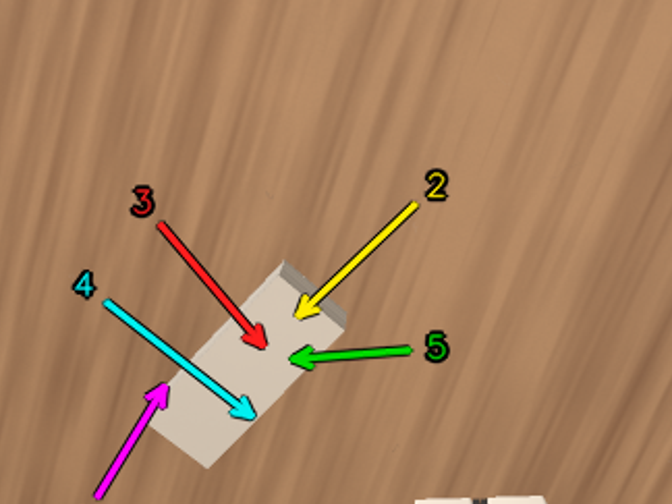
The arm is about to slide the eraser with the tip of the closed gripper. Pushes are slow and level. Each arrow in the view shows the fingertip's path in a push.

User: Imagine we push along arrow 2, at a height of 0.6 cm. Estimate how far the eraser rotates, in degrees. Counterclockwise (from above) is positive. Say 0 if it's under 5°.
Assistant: 0
